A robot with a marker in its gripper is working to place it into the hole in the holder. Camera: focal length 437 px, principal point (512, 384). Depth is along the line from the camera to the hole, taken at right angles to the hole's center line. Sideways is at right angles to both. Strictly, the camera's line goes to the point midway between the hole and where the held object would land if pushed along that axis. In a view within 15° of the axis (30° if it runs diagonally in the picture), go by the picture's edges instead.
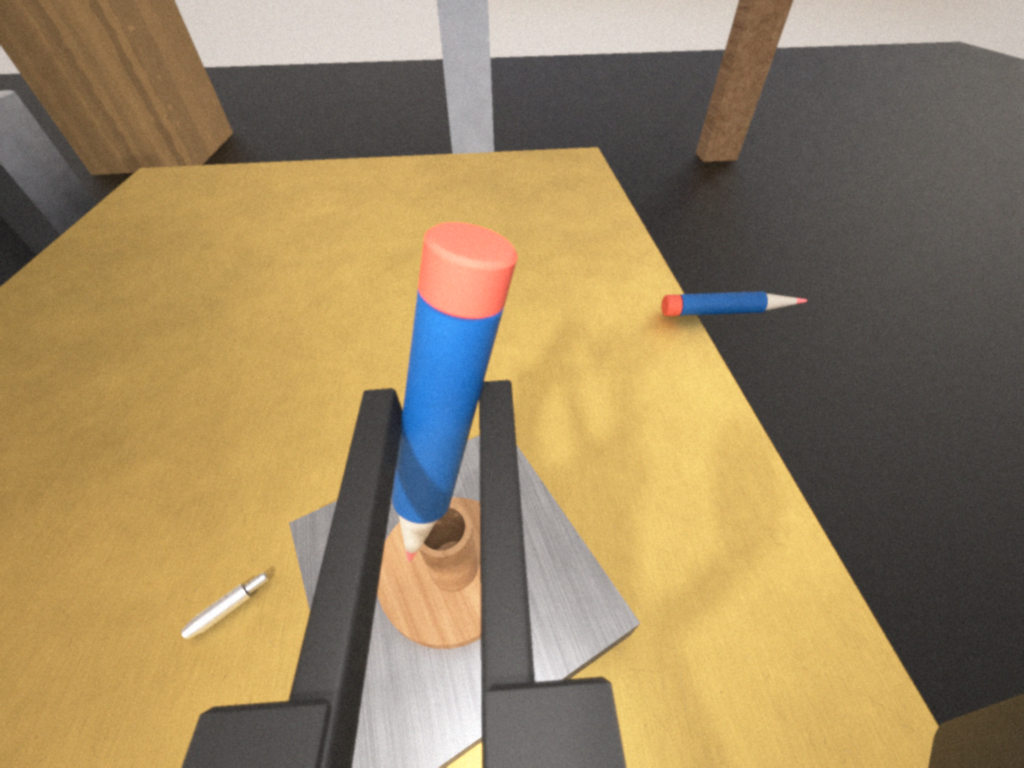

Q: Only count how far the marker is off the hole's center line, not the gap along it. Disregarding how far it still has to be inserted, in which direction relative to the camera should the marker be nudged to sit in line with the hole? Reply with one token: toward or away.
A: away

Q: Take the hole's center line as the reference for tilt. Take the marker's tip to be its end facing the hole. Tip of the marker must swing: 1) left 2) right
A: 2

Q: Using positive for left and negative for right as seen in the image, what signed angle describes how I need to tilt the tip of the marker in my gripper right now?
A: -16°

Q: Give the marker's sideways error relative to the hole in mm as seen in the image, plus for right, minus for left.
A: -15.5 mm
